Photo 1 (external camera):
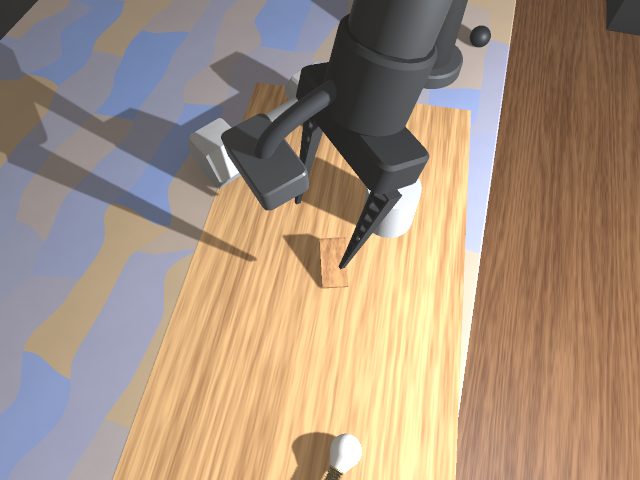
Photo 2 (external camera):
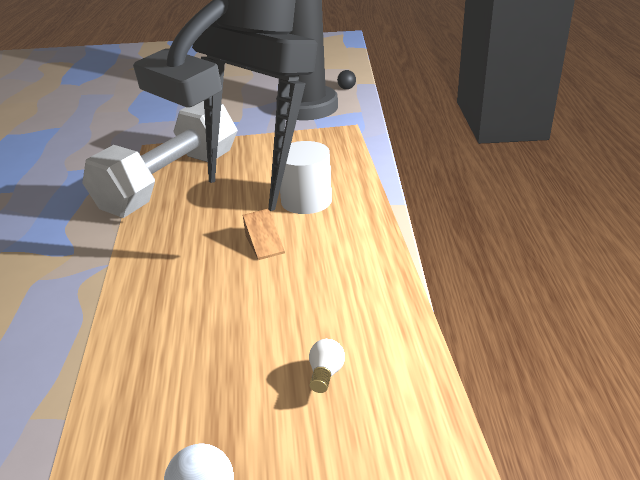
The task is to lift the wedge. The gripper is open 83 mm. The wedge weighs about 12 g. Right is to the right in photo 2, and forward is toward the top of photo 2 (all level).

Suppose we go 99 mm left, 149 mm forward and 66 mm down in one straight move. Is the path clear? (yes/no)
no
